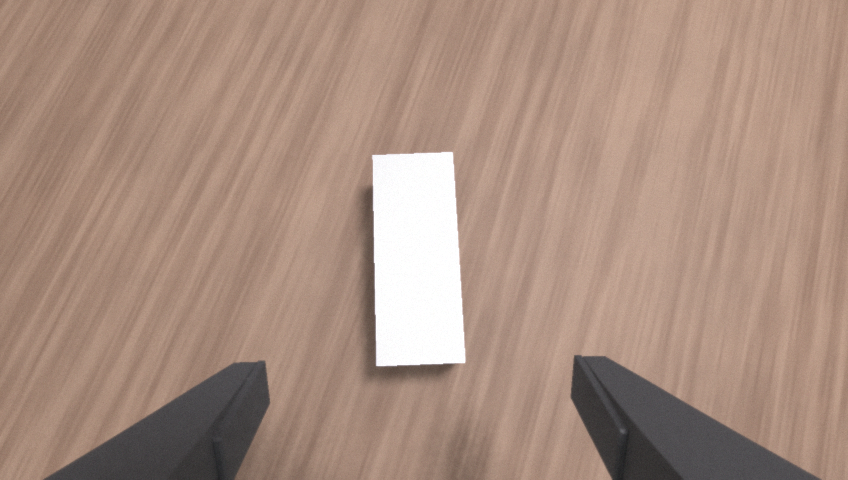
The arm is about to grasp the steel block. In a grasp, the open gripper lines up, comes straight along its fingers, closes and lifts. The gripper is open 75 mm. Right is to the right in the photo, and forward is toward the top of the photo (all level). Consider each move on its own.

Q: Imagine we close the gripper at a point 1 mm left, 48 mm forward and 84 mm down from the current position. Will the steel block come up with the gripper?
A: Yes.

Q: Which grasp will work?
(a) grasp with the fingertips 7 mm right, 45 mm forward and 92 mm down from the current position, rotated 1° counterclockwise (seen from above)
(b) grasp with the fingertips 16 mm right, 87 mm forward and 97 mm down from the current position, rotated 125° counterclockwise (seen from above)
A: (a)

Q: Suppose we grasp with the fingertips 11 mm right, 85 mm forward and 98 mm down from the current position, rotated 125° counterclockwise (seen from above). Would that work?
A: No.

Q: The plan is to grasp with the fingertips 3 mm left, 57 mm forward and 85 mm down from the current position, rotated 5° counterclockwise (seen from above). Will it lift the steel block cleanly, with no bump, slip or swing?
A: Yes.

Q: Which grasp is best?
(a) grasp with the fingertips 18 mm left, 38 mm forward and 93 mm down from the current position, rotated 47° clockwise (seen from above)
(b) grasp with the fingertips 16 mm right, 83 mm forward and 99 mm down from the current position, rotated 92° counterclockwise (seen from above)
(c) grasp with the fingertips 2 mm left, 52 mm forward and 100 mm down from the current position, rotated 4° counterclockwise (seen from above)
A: (c)

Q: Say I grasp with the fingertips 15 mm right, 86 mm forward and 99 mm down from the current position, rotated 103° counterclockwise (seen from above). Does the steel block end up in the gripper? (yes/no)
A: no
